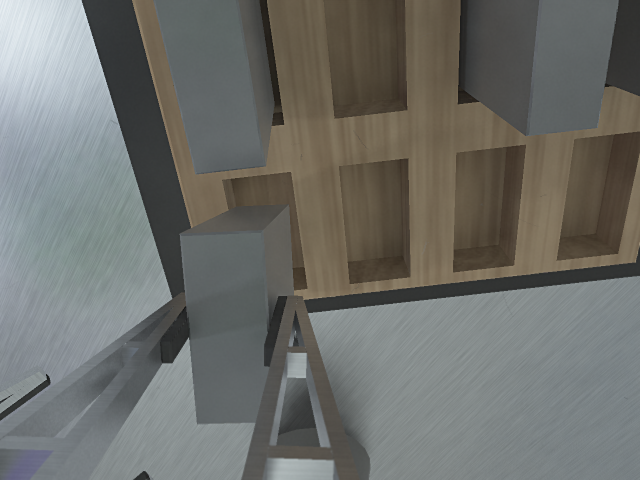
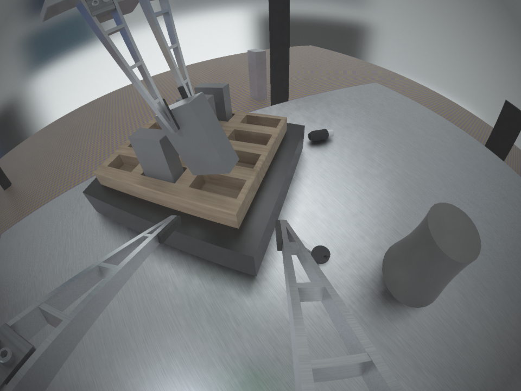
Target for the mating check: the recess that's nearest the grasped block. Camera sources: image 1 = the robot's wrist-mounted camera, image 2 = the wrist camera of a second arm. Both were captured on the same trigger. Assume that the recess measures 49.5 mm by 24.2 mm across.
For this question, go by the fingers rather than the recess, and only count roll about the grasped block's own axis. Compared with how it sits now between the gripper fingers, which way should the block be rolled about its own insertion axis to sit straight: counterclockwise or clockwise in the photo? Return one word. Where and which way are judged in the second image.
clockwise
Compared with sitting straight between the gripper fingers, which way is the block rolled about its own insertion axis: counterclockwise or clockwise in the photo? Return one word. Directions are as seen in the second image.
counterclockwise
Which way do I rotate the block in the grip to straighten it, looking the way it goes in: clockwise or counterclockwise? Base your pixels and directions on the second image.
clockwise
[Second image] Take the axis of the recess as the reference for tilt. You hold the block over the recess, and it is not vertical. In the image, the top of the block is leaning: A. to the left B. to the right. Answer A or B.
A
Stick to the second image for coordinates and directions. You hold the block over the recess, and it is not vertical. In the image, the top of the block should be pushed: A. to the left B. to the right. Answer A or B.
B
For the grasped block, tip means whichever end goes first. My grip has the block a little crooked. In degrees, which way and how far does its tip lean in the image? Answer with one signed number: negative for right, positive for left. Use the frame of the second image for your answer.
-17°
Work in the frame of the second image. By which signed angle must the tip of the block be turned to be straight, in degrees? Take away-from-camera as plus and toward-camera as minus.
+11°
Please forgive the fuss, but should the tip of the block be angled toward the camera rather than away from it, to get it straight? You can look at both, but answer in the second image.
No
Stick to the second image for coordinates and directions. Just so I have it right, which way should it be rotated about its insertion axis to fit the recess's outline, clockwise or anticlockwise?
Anticlockwise
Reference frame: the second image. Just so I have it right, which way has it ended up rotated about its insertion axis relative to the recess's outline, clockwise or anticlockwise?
Clockwise
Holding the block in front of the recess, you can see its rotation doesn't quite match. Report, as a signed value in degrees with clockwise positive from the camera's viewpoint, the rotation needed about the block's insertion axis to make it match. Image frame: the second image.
-4 degrees
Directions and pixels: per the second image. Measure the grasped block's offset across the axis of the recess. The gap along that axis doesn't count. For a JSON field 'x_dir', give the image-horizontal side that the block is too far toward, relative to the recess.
right
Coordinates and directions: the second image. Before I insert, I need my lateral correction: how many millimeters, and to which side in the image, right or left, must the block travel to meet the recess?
1.5 mm, left
